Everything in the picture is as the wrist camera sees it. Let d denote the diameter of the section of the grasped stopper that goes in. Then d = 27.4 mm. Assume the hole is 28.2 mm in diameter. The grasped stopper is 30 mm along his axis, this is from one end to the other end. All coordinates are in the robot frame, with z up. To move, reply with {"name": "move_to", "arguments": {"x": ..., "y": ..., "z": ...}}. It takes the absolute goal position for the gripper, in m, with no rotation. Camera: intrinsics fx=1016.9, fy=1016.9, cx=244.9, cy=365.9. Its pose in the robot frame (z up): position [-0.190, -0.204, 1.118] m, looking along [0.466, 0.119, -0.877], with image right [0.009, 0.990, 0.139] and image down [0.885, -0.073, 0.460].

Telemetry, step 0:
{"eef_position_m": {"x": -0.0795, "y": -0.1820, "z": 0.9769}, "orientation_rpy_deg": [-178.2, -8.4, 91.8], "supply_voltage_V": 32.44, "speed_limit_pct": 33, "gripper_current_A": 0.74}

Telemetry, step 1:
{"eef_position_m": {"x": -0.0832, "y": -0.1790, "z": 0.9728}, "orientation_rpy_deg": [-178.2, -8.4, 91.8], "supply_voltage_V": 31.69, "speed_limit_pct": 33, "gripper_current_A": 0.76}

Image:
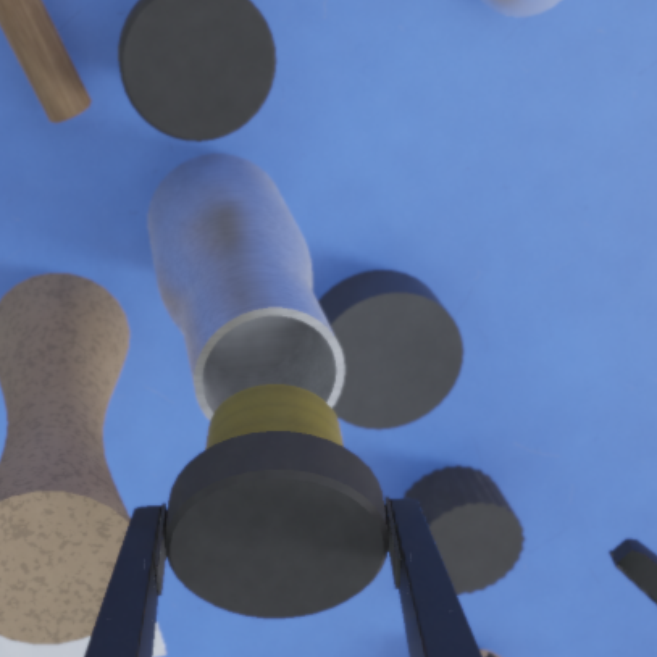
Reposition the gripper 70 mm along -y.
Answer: {"name": "move_to", "arguments": {"x": -0.0832, "y": -0.2490, "z": 0.9728}}
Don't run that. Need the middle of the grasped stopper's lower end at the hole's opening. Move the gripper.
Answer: {"name": "move_to", "arguments": {"x": -0.0861, "y": -0.1769, "z": 0.9551}}
